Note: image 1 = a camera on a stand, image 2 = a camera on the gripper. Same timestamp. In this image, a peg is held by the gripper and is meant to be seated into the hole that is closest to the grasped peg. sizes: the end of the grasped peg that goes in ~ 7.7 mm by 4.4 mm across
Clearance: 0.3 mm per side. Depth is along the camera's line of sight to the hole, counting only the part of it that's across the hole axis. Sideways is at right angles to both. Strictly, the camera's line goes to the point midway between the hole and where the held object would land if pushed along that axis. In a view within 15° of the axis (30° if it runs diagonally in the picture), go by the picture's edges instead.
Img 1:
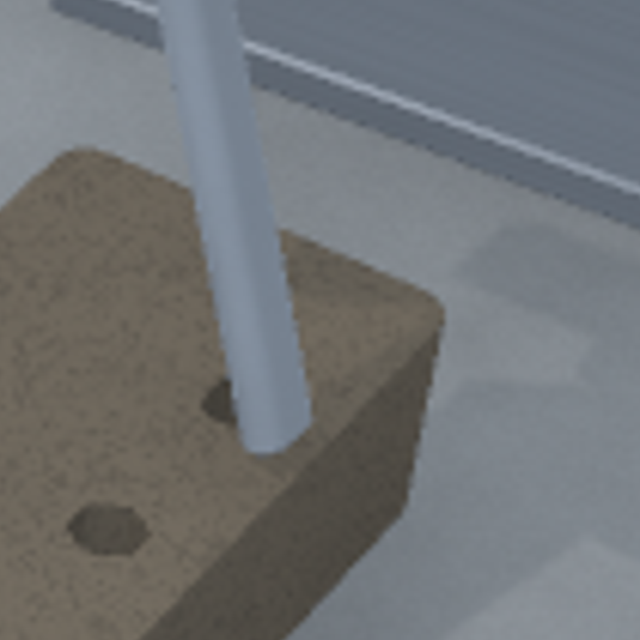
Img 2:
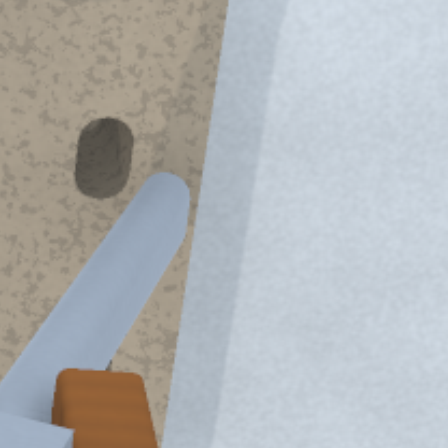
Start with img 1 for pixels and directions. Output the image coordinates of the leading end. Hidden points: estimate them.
x=278, y=436
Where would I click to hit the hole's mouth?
x=240, y=396
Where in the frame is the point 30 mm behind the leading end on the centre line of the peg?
x=218, y=125
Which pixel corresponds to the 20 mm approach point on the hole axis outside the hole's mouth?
x=271, y=217
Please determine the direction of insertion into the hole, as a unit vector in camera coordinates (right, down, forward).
[0.00, 0.72, 0.69]
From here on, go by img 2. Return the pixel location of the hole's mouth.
x=104, y=159
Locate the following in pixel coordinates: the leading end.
x=164, y=209
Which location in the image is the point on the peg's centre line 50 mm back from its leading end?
x=23, y=424
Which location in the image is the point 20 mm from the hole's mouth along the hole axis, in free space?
x=138, y=249
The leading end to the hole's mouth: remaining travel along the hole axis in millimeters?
1.2 mm
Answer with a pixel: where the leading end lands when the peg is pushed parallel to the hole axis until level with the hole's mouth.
x=162, y=204
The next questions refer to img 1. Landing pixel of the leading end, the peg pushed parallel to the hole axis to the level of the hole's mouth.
x=276, y=447
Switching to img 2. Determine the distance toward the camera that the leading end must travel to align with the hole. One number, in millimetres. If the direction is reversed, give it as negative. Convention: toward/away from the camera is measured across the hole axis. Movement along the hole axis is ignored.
6.4
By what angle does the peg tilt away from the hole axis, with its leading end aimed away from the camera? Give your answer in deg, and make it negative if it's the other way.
13
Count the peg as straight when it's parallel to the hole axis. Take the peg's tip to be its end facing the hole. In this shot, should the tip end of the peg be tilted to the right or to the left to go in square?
It should be tilted to the left.
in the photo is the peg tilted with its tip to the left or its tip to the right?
right
